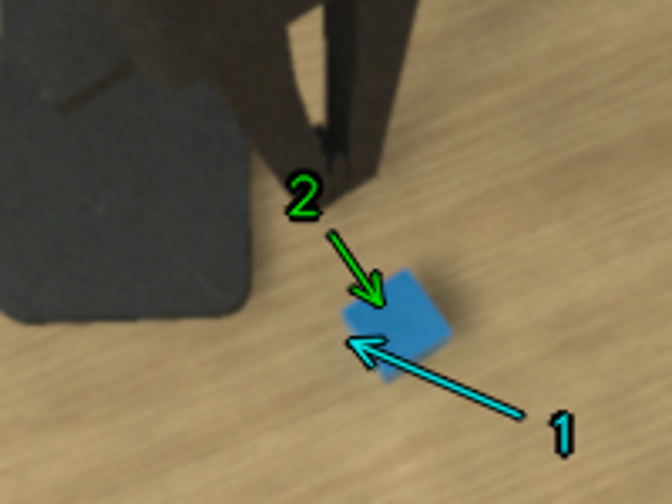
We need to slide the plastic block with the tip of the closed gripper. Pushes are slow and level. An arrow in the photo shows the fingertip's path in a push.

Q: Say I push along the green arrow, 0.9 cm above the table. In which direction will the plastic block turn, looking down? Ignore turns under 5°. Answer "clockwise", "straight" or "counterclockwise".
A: straight

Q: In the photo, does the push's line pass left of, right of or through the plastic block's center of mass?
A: Through it

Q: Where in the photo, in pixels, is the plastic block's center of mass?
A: [396, 327]

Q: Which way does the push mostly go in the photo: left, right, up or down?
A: down
